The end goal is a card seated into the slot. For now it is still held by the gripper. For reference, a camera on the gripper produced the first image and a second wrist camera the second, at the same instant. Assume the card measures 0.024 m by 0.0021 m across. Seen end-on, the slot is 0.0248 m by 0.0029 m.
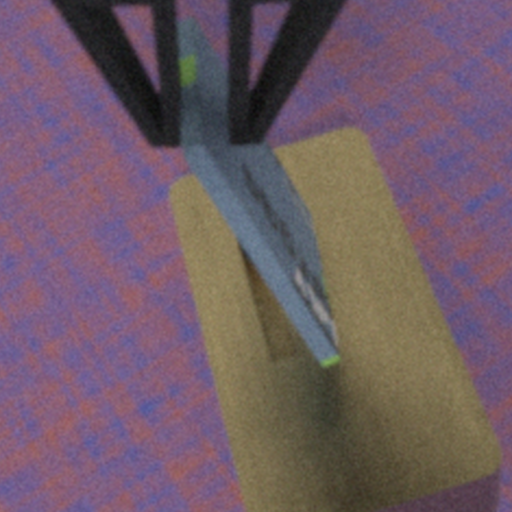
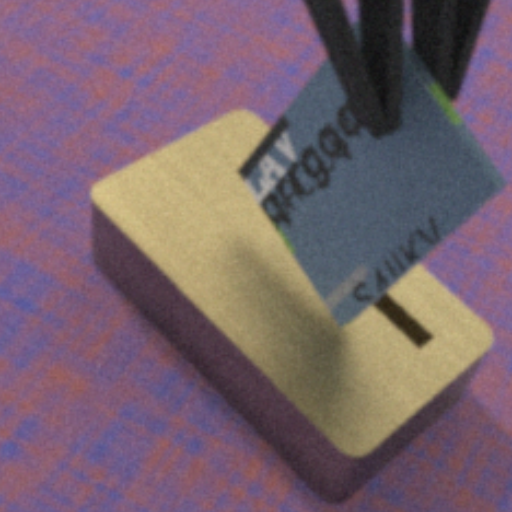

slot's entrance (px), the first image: x=258, y=272
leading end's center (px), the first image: x=317, y=285
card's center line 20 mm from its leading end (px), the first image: x=241, y=164
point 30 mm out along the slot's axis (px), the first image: x=209, y=113
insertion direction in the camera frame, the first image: [0.15, 0.63, 0.76]
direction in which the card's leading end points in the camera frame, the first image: [0.42, 0.71, 0.56]
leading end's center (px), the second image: x=293, y=247
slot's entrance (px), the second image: x=359, y=279
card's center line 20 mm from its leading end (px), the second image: x=377, y=157
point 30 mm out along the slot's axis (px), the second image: x=413, y=119
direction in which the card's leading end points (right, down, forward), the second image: [-0.55, 0.50, 0.67]
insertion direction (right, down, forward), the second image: [-0.23, 0.59, 0.77]
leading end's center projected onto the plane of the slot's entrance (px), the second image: x=288, y=267
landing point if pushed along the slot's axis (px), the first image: x=321, y=305
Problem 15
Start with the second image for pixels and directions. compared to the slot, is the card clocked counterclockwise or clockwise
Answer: clockwise
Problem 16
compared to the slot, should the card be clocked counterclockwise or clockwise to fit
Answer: counterclockwise
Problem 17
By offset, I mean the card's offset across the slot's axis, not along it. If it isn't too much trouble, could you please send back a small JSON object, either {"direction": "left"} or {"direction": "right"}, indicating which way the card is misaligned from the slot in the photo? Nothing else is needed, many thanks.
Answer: {"direction": "left"}
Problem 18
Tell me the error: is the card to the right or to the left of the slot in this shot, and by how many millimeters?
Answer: To the left, 9.2 millimeters
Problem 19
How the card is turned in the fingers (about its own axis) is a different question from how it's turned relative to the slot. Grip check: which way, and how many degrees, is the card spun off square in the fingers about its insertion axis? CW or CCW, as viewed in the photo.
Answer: CCW 2°
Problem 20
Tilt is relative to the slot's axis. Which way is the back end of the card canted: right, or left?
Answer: It's canted right.
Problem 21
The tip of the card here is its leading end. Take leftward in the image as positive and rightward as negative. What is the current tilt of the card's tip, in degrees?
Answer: 20°
